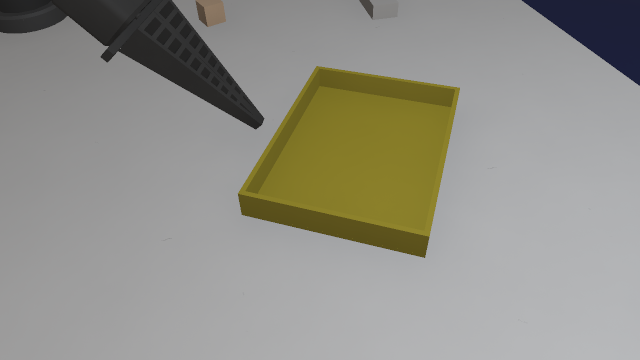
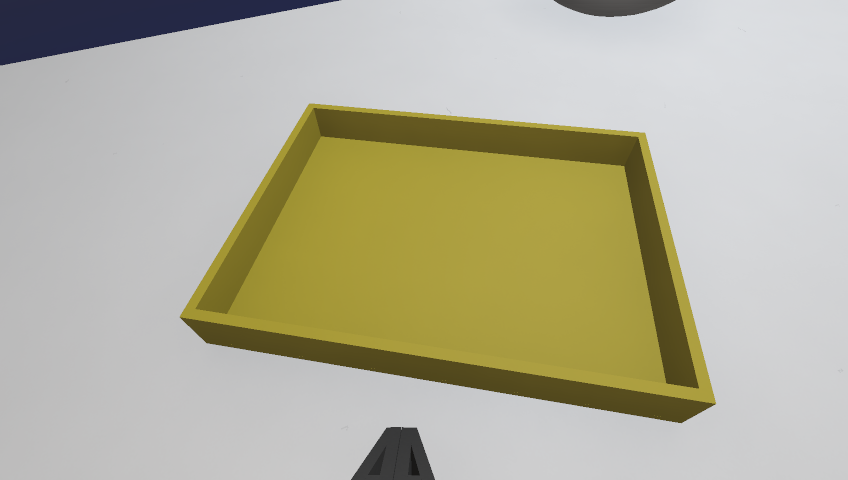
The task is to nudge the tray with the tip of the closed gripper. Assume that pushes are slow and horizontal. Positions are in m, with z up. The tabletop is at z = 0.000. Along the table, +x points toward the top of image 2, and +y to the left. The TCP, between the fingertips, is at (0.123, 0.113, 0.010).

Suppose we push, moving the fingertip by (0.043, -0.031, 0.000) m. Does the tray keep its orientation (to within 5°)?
No.

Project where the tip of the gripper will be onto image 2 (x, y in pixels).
(485, 317)
